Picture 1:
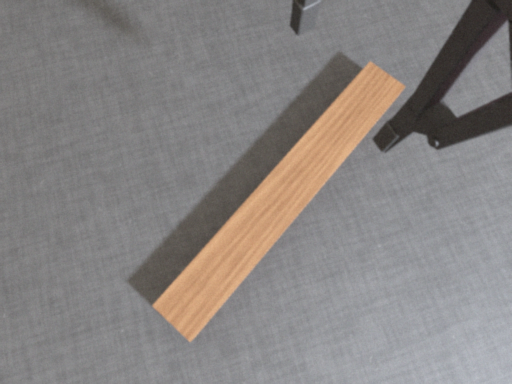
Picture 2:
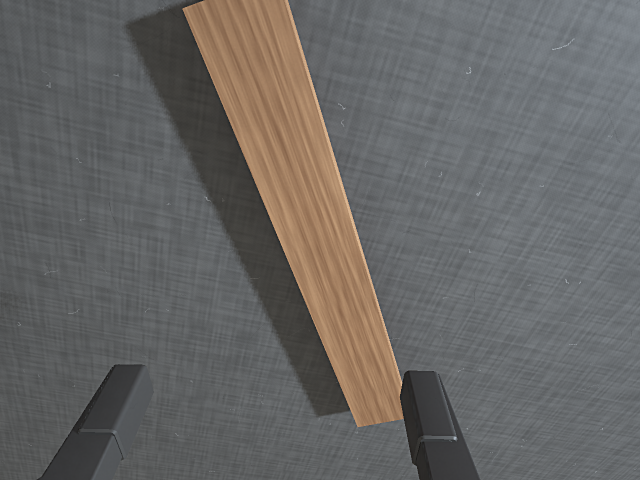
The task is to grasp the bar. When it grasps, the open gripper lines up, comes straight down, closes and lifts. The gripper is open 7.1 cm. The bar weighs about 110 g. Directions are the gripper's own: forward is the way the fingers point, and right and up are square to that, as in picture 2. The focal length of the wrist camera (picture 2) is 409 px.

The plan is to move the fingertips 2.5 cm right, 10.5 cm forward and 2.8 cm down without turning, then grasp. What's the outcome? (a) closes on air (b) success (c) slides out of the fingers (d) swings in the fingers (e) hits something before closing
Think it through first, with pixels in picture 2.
Open fingertips: [277, 256] and [408, 259]
Their height above the table: 1.1 cm
Way in: clear.
The fingers overlap it by 0.6 cm from their tips.
Width at the pads: 4.1 cm
Once gripped, the pads press on it about 15° from head-on.
Weight: about 110 g
Center of mass: [329, 263], 0.7 cm horizontally from the middle of where it's gripped
The pads can hold that.
Answer: b

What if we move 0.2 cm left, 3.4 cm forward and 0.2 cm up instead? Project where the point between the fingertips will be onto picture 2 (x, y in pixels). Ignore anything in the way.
[278, 296]

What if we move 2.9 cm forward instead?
[284, 313]

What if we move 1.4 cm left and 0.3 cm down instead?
[228, 387]

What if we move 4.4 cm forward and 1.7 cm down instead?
[288, 321]

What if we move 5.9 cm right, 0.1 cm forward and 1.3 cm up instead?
[492, 350]

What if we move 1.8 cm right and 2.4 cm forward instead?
[336, 323]

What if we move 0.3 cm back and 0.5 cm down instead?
[276, 402]
